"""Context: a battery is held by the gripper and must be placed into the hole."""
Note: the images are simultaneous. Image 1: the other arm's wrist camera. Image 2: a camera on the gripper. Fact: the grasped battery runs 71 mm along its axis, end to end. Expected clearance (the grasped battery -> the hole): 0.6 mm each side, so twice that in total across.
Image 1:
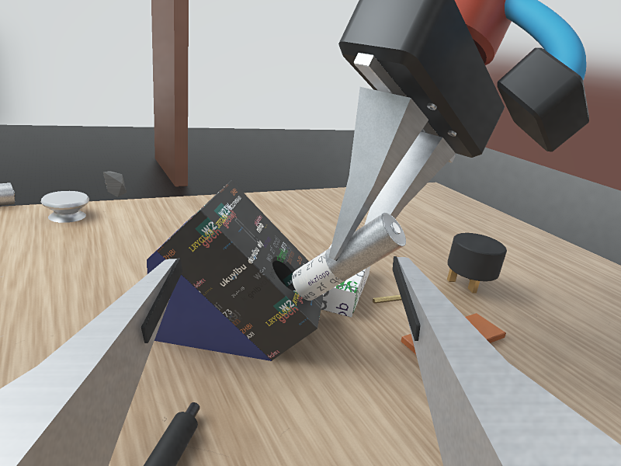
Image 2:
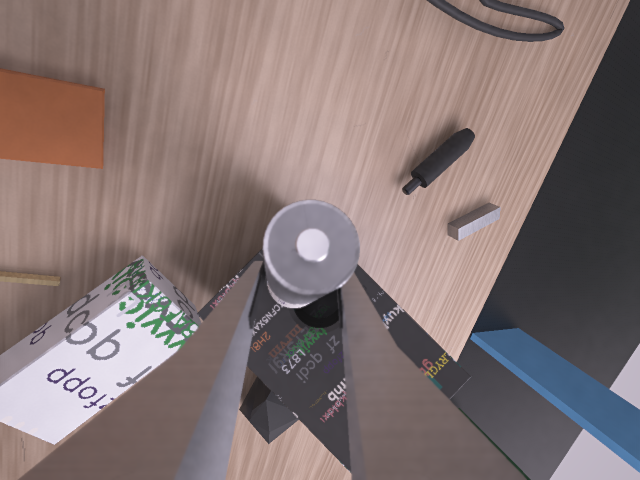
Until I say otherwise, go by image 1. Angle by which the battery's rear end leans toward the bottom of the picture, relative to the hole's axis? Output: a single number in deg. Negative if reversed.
4
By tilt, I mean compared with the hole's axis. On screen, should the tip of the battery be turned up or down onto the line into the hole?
down
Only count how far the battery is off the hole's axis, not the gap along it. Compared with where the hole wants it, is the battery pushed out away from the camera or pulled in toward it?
Pushed out
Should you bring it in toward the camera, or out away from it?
In toward the camera
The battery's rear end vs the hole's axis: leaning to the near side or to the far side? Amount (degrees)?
Near side, 11°
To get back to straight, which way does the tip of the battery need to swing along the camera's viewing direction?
Toward the camera
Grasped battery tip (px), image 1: (304, 285)
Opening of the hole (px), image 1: (287, 273)
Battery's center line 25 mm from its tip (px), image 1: (333, 266)
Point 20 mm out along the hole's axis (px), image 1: (311, 255)
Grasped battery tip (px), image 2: (294, 281)
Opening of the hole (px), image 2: (319, 300)
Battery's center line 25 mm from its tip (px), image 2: (298, 273)
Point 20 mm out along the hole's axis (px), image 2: (319, 306)
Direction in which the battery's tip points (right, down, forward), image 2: [-0.12, 0.22, 0.97]
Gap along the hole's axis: 2.0 mm
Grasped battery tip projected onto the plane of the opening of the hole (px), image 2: (294, 281)
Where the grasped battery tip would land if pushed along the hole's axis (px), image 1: (301, 287)
